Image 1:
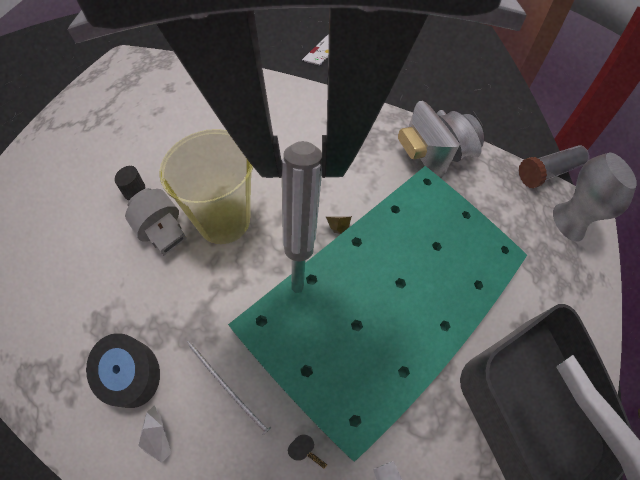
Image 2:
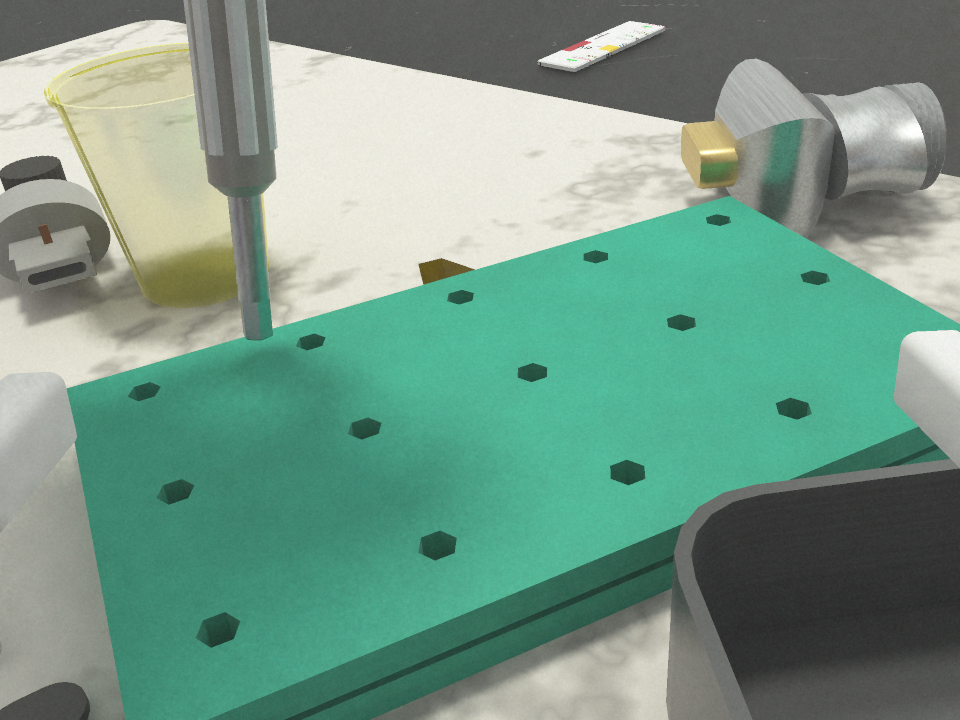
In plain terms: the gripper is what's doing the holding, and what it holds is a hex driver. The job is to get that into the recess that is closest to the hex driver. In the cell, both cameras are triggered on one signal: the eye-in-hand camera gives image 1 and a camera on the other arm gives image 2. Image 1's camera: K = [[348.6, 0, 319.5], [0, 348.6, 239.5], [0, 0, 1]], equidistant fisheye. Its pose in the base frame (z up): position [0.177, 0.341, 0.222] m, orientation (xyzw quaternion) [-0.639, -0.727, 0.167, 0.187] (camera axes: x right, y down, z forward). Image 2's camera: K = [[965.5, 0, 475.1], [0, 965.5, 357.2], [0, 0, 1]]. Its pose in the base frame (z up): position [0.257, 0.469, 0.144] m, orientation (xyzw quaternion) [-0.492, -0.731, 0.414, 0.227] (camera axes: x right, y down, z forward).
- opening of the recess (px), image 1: (311, 279)
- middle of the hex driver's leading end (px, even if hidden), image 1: (297, 288)
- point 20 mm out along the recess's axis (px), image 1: (313, 266)
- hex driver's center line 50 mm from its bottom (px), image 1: (299, 235)
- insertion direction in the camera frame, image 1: [-0.06, 0.48, 0.87]
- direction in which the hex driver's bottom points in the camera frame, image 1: [-0.07, 0.64, 0.76]
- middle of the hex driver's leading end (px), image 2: (258, 336)
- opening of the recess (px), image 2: (310, 341)
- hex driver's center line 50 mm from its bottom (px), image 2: (237, 128)
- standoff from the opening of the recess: 6.1 mm
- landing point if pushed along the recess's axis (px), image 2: (263, 356)
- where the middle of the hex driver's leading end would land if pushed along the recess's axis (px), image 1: (297, 292)
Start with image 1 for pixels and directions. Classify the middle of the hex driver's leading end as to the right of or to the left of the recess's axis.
left
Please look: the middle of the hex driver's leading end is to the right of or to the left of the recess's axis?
left
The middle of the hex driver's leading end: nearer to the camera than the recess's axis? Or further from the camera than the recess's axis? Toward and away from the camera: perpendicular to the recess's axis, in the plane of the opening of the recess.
nearer
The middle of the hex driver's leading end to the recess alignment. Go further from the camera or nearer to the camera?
further
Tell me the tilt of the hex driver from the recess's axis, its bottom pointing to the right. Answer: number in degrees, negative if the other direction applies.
-0.4
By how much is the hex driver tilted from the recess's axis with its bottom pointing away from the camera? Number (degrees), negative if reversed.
-11.0
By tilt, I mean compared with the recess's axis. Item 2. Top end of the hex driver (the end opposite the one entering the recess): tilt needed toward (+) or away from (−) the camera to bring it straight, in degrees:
11.0°
